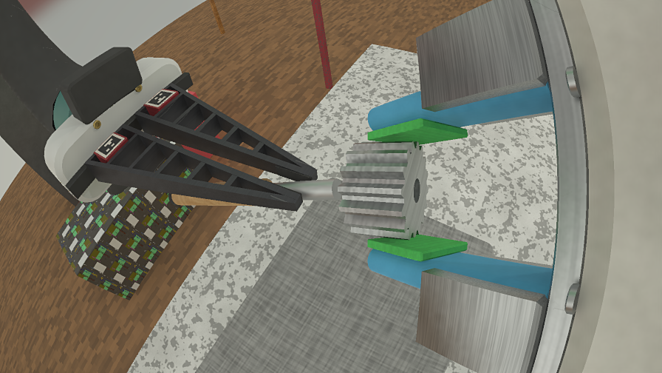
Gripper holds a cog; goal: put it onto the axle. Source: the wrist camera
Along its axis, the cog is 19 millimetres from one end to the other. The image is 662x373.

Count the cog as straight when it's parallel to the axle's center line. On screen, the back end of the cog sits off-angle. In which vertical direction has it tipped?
Down
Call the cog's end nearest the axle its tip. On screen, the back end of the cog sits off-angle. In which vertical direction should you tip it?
Up
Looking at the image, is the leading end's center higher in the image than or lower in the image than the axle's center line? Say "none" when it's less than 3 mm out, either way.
none
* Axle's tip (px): (337, 189)
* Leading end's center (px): (361, 188)
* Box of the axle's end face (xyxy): [331, 178, 342, 199]
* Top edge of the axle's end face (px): (336, 178)
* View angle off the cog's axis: 63.7°
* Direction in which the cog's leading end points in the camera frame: [-0.85, -0.04, 0.53]
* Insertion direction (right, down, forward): [-0.85, 0.04, 0.53]
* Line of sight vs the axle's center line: 59.2°
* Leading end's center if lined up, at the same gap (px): (361, 188)
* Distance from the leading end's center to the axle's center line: 0 mm
